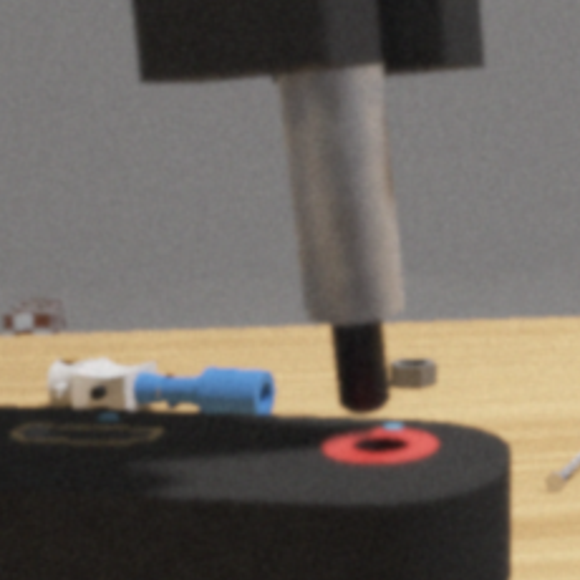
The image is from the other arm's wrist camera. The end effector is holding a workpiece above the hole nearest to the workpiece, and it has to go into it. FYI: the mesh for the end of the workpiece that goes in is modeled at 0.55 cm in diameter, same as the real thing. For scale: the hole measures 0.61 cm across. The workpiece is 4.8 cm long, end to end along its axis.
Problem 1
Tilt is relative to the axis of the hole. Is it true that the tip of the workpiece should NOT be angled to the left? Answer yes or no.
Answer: no
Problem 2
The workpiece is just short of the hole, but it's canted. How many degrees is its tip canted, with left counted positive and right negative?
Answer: -5°
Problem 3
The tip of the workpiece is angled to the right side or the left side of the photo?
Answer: It is angled to the right side.
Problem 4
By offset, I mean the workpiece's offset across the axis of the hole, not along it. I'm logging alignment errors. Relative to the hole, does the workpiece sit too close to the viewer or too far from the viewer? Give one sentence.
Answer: It sits too far from the viewer.
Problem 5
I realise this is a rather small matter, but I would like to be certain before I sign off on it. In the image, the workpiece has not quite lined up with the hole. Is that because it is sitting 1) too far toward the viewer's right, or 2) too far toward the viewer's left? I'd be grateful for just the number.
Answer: 2
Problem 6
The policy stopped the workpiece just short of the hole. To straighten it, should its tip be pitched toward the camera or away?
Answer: Its tip should be pitched toward the camera.
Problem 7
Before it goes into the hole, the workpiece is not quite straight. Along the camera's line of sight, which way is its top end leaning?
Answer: Toward the camera
